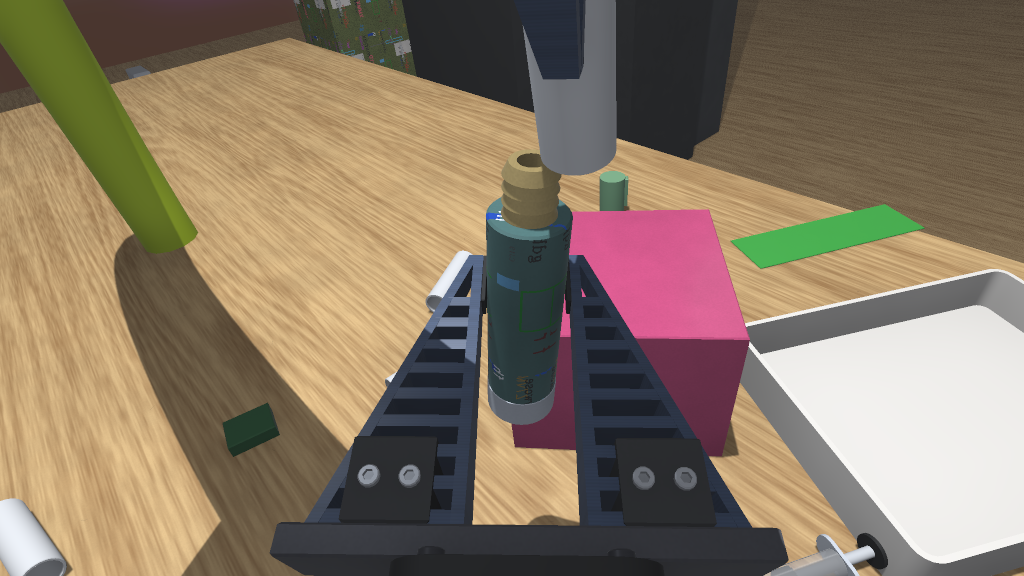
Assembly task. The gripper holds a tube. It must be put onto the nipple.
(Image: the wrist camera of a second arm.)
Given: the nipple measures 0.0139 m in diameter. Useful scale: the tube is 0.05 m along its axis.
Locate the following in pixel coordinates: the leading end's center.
x=578, y=151
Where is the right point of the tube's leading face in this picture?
x=616, y=149
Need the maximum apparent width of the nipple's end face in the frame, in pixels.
48 px
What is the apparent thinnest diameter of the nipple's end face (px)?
23 px
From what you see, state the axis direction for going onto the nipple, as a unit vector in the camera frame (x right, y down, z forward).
[-0.02, 0.76, 0.65]
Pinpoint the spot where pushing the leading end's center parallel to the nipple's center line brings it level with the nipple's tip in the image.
x=576, y=165
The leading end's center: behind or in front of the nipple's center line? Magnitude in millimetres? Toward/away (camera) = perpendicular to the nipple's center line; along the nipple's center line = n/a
In front, 1 mm
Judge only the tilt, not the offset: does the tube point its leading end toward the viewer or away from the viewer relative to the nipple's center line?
Away
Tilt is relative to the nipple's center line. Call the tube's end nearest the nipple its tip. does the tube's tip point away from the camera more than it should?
yes
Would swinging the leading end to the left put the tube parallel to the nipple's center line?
Yes
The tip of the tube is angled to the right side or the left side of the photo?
It is angled to the right side.
